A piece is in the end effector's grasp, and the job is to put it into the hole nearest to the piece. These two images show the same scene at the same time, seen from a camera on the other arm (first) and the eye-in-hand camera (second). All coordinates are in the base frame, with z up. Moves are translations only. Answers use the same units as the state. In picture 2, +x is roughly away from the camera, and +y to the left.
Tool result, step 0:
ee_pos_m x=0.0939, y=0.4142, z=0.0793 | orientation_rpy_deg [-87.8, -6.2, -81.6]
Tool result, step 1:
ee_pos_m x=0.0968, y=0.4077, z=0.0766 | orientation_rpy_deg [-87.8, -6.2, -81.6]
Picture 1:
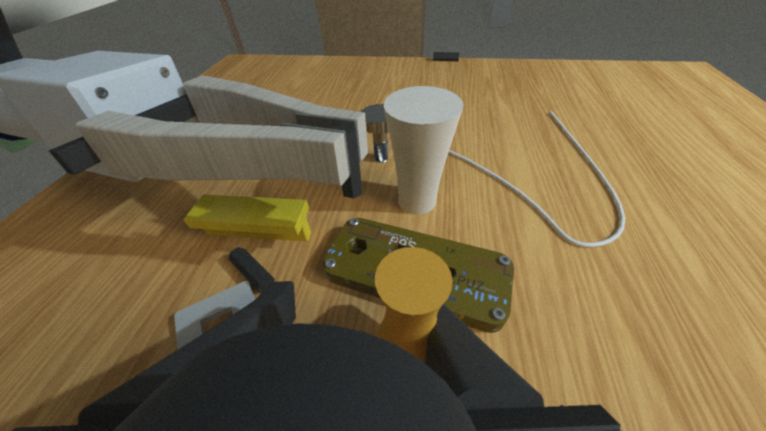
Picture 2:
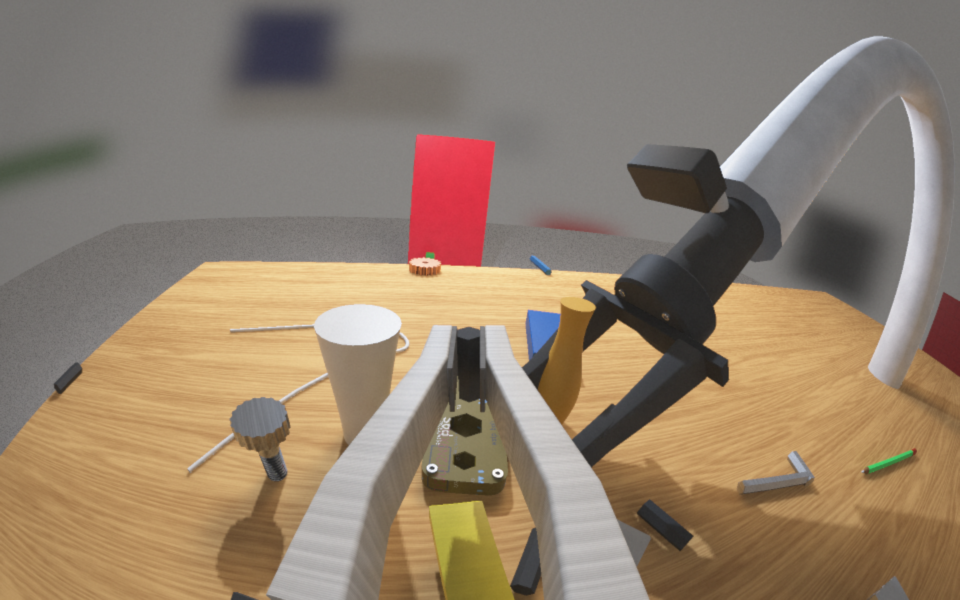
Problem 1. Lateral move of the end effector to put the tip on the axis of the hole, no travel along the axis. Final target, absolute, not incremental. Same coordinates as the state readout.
x=0.0950, y=0.4062, z=0.0766

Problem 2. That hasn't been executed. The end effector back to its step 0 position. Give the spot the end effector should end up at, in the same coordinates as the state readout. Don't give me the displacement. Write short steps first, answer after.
Now at x=0.0968, y=0.4077, z=0.0766
Move by x=-0.0029, y=0.0065, z=0.0027
x: 0.0968 - 0.0029 = 0.0939
y: 0.4077 + 0.0065 = 0.4142
z: 0.0766 + 0.0027 = 0.0793
=> x=0.0939, y=0.4142, z=0.0793

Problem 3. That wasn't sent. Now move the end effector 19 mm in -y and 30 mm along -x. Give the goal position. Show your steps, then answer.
Now at x=0.0968, y=0.4077, z=0.0766
Move by x=-0.0300, y=-0.0190, z=0.0000
x: 0.0968 - 0.0300 = 0.0668
y: 0.4077 - 0.0190 = 0.3887
z: 0.0766 + 0.0000 = 0.0766
=> x=0.0668, y=0.3887, z=0.0766
